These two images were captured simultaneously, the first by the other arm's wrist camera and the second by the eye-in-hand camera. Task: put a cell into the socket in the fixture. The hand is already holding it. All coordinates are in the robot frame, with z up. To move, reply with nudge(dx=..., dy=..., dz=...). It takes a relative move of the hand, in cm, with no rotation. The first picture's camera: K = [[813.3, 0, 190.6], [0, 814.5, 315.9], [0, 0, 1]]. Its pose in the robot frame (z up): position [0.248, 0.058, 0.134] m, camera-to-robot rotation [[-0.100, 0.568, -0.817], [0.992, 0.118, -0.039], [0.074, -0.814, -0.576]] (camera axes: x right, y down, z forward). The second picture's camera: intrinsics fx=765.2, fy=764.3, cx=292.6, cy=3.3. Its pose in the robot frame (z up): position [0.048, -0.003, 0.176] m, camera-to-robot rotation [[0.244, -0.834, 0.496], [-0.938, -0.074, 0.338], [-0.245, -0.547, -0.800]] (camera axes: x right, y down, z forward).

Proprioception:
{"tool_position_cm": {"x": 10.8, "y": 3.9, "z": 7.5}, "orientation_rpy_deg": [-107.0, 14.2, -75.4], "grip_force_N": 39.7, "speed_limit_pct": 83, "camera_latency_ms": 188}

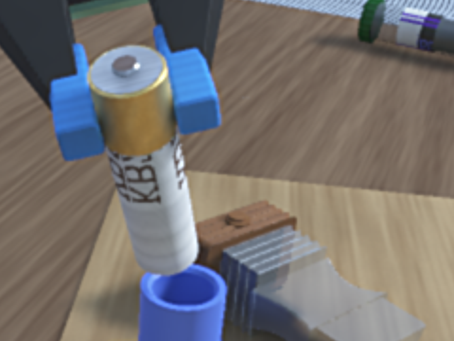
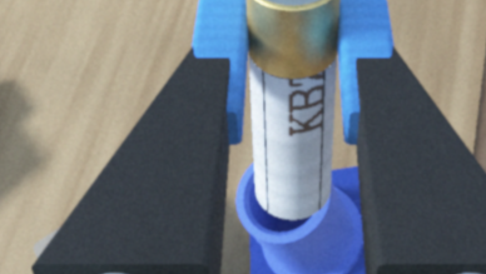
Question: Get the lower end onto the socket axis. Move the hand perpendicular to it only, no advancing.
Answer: nudge(dx=0.1, dy=0.5, dz=0.0)
